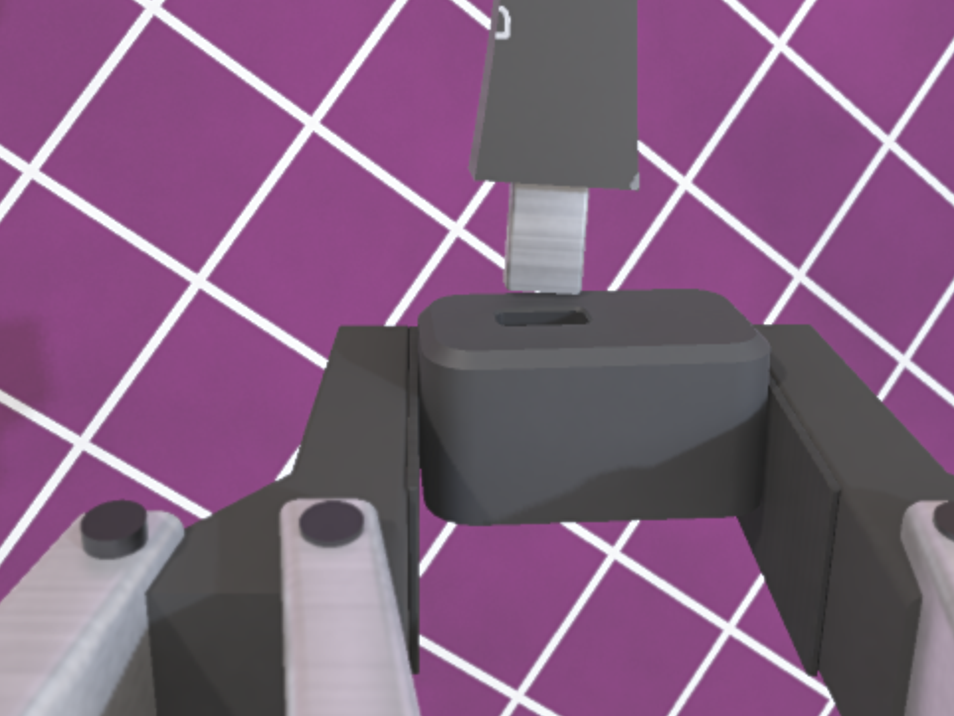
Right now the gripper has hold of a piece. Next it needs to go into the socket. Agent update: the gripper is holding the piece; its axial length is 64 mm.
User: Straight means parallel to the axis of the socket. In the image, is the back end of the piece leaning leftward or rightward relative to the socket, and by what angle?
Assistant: Rightward, 3°
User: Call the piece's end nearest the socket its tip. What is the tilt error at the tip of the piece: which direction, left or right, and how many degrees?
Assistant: Left, 3°
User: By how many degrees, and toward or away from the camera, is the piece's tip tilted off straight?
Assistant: 7 degrees, toward the camera.
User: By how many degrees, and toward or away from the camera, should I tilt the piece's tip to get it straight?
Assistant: 7 degrees, away from the camera.
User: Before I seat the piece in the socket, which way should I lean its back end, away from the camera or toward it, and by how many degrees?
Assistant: Toward the camera, by 7 degrees.
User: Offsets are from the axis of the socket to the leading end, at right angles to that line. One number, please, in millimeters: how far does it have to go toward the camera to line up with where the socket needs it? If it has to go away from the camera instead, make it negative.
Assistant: +5.9 mm
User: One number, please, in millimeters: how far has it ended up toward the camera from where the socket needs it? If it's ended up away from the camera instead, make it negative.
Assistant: -5.9 mm
